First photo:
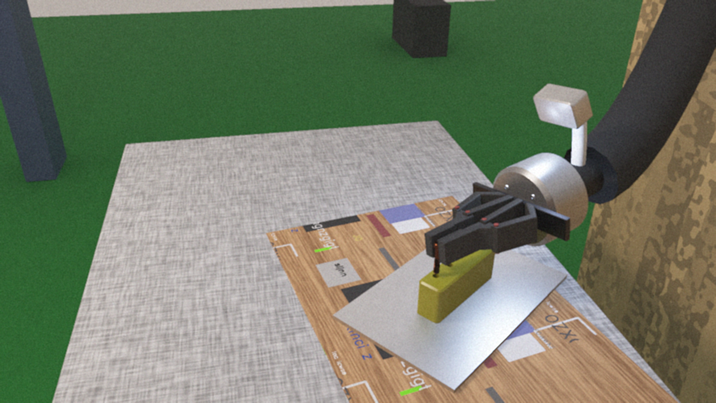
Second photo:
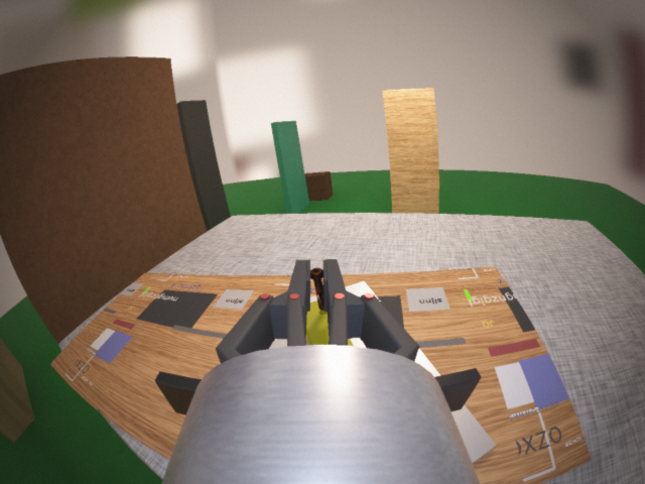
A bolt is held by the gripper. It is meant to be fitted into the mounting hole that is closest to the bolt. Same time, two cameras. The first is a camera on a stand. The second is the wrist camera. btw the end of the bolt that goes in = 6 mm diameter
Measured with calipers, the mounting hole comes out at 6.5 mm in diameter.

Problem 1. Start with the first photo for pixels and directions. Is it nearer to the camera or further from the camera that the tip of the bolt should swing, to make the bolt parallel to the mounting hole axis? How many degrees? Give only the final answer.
0.0°
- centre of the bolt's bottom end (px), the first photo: (436, 272)
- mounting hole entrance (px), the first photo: (435, 275)
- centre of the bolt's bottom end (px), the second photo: (322, 308)
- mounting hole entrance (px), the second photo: (323, 311)
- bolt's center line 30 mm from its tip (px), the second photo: (316, 274)
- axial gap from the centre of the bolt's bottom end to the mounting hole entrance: 4.0 mm
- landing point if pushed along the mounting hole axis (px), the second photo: (323, 312)
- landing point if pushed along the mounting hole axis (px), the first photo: (435, 275)
